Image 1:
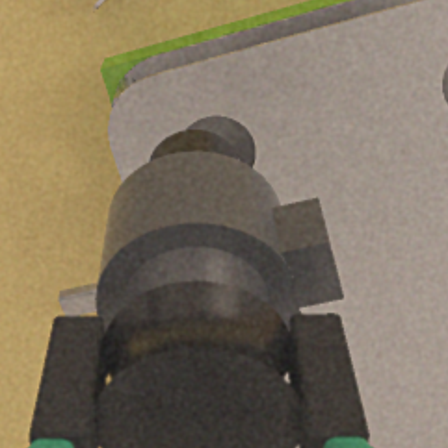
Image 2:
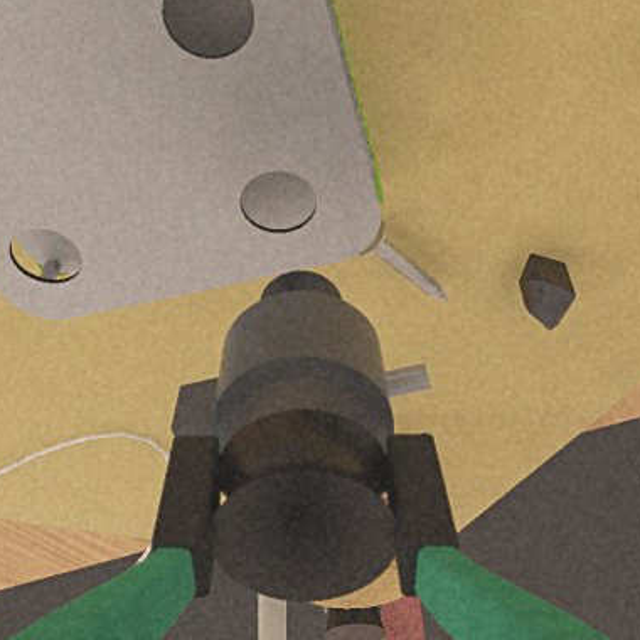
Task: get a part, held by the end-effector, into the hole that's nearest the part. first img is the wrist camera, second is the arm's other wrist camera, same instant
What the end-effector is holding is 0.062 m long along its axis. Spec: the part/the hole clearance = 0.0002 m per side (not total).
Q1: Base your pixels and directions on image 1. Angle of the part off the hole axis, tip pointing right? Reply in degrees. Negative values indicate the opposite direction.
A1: +1.2
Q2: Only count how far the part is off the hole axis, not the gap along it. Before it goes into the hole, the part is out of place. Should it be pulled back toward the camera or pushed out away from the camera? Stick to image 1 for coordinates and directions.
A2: Pushed out
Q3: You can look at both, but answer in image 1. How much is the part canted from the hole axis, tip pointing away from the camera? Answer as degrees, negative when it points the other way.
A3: -11.1
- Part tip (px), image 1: (194, 166)
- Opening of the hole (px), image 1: (216, 153)
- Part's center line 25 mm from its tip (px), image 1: (195, 245)
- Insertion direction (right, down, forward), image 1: [0.01, -0.28, 0.96]
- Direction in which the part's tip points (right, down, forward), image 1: [0.01, -0.46, 0.89]
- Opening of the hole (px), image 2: (278, 203)
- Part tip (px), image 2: (300, 304)
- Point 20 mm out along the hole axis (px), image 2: (276, 256)
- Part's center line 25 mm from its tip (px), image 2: (301, 376)
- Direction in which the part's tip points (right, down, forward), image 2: [0.01, -0.46, 0.89]
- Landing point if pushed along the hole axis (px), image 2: (300, 227)
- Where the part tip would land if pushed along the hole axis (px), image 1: (192, 123)
